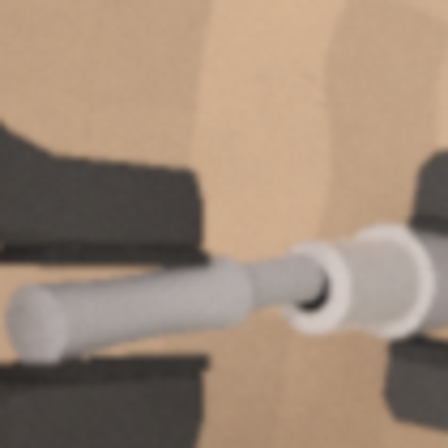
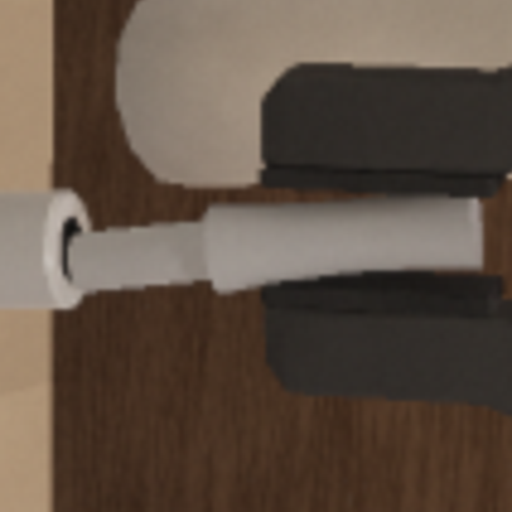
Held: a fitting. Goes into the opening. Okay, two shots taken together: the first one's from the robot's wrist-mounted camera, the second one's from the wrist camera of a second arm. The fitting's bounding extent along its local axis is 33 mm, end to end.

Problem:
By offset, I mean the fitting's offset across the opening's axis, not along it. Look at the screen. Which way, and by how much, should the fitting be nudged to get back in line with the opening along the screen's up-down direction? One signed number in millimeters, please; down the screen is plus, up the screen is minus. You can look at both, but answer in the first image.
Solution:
+1 mm

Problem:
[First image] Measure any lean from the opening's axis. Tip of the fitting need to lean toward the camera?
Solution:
No

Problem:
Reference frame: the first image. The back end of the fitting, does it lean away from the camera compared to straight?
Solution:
Yes

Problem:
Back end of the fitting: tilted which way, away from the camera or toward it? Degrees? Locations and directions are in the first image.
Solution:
Away from the camera, 3°

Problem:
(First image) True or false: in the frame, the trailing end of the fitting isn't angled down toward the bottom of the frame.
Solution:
False

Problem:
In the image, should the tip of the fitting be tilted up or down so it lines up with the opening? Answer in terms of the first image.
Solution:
down
